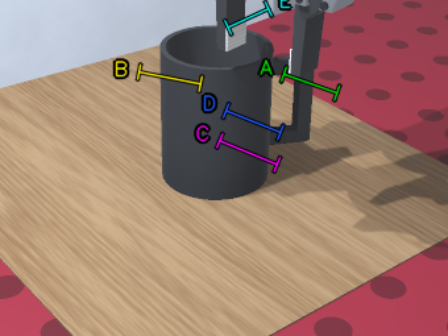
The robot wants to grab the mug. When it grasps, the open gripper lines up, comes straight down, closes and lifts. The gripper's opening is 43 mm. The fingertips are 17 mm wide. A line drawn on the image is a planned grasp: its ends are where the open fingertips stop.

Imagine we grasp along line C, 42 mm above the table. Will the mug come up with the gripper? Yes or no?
No
